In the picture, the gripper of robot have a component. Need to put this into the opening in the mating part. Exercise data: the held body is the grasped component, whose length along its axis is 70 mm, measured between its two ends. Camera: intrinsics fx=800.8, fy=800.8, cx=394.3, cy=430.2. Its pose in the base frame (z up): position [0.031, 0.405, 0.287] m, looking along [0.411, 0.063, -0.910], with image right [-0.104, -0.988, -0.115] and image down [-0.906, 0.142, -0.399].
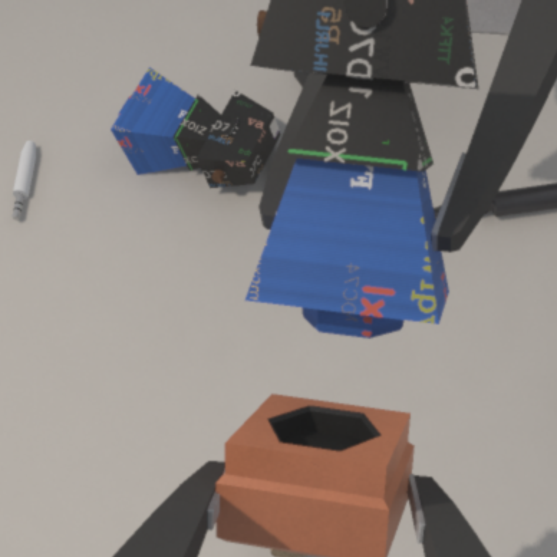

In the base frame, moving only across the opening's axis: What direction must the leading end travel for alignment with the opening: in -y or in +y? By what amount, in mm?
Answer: 4.6 mm +y
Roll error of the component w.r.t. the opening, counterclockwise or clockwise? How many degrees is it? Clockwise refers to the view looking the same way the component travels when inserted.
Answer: 3° counterclockwise
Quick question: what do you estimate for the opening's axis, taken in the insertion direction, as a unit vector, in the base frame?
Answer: [-0.66, 0.23, -0.71]
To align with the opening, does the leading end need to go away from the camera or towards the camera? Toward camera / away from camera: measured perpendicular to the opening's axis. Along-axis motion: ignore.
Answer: Towards
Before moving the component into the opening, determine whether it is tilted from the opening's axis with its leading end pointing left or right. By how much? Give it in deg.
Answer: 1° left
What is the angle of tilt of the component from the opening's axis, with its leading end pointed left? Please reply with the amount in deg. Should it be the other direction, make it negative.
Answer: 1
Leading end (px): [352, 324]
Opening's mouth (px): [323, 426]
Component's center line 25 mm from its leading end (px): [360, 205]
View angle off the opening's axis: 67°
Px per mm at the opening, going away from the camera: 1.8
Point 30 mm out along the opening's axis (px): [330, 294]
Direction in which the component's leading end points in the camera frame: [-0.09, 0.92, 0.38]
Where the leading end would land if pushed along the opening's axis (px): [346, 421]
